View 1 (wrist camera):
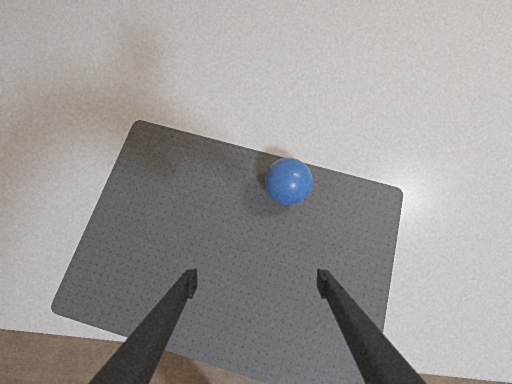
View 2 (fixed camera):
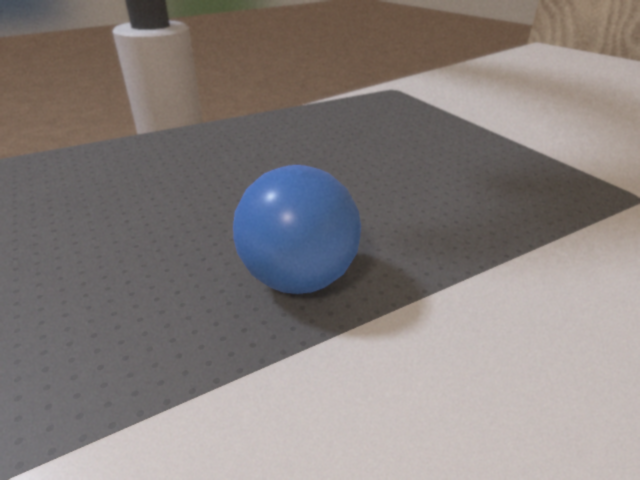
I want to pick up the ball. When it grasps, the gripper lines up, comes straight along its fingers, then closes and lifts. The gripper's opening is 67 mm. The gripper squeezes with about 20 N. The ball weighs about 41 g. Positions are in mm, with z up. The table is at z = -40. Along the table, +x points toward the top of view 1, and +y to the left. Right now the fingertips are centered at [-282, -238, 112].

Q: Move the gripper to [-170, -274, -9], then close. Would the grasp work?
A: Yes

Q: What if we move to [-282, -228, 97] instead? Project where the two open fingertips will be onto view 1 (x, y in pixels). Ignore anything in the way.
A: [185, 277] and [295, 277]

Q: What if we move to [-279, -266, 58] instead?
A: [249, 272] and [339, 272]

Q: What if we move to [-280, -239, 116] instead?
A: [196, 273] and [318, 273]

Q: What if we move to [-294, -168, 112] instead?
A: [69, 299] and [191, 299]

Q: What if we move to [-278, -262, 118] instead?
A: [239, 268] and [362, 268]

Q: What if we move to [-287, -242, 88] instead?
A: [210, 284] and [316, 284]

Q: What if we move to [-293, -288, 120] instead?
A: [288, 297] and [416, 297]

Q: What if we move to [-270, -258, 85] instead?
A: [236, 257] and [338, 257]
